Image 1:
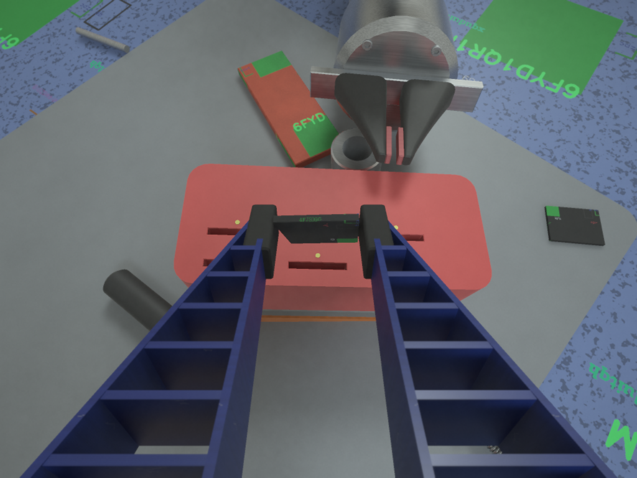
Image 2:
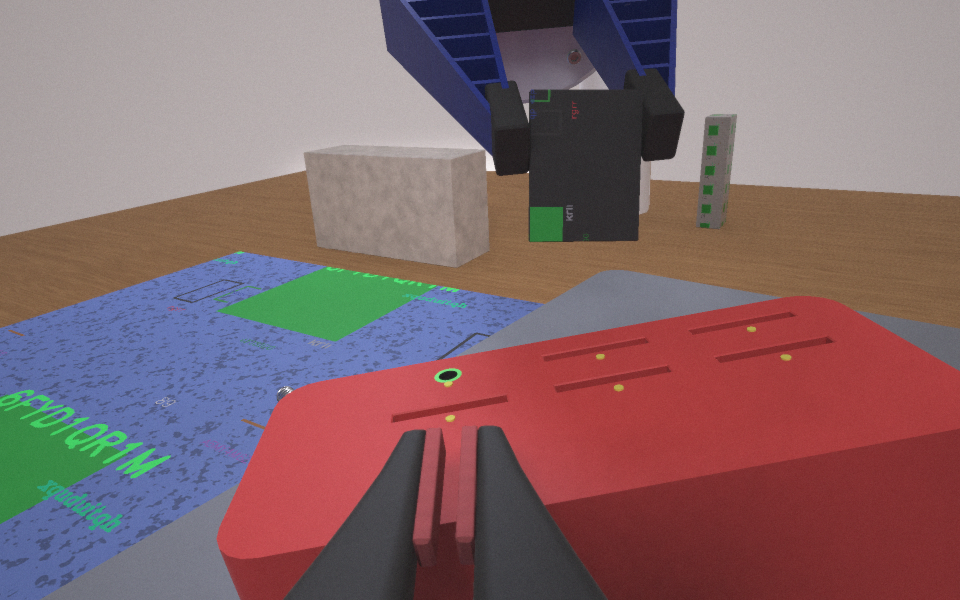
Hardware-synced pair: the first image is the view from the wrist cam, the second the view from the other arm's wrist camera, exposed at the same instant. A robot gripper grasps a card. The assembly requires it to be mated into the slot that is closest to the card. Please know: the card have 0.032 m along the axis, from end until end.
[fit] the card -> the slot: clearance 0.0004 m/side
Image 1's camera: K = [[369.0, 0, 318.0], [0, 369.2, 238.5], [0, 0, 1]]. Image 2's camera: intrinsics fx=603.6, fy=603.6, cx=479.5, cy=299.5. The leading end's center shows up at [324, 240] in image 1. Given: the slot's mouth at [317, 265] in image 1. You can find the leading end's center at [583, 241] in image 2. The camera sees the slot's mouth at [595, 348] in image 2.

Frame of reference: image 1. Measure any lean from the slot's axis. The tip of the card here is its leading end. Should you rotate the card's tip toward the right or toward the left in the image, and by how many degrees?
Toward the left, 7°
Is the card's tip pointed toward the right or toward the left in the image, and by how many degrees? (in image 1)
Toward the right, 7°
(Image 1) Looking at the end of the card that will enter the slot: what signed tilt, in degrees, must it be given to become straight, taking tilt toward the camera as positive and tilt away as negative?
14°
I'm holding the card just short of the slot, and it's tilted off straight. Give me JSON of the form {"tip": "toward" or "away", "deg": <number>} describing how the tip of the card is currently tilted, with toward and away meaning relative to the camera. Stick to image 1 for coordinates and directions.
{"tip": "away", "deg": 14}
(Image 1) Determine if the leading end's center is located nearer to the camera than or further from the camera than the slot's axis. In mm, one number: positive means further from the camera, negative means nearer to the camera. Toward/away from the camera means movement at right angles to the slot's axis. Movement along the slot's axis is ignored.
0
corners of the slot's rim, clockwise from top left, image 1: [288, 261], [346, 263], [346, 269], [288, 268]
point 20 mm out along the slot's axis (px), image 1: [321, 248]
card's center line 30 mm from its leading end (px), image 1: [316, 219]
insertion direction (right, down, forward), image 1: [-0.08, 0.40, 0.91]
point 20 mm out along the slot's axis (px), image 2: [587, 270]
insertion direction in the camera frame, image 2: [0.16, 0.92, 0.37]
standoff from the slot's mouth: 27 mm
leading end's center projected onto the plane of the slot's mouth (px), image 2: [594, 349]
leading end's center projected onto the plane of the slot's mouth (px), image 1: [318, 265]
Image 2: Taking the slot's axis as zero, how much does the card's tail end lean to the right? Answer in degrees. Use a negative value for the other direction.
7
